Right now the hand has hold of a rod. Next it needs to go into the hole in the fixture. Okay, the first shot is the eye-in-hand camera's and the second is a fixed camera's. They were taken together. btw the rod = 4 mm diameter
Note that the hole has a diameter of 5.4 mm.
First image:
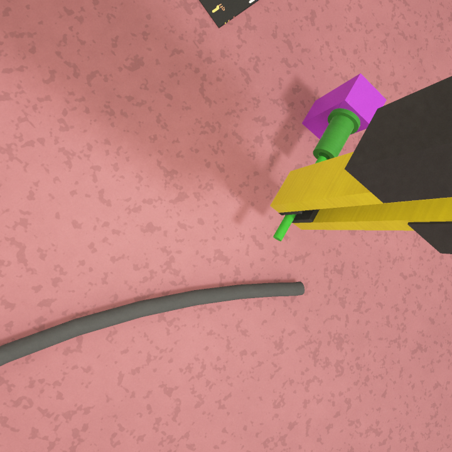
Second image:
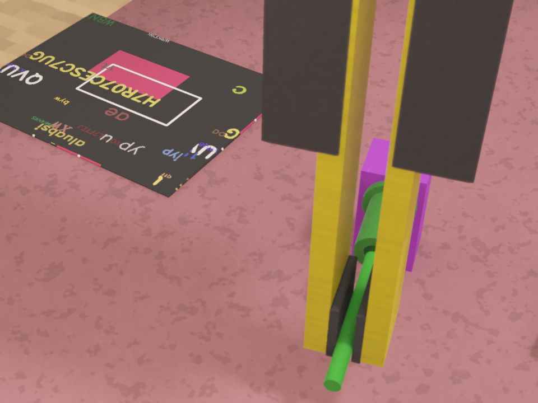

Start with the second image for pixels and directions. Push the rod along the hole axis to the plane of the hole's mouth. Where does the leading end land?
(374, 254)
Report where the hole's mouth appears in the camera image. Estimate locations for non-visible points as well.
(373, 254)
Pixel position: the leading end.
(373, 257)
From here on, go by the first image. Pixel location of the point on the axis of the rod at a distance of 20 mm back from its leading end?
(302, 194)
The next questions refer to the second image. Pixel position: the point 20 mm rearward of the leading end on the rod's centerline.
(355, 312)
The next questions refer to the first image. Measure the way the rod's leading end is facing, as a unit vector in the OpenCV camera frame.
[0.51, -0.84, 0.20]
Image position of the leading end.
(322, 158)
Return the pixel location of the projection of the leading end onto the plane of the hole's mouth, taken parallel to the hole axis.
(324, 156)
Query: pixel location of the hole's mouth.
(323, 156)
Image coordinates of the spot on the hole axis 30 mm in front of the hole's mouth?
(292, 211)
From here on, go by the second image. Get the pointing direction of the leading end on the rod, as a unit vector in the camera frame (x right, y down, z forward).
[0.29, -0.61, 0.73]
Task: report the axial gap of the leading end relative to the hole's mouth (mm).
1.2
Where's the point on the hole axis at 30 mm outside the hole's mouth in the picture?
(346, 339)
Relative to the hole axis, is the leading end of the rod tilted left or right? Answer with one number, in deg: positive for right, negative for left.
0
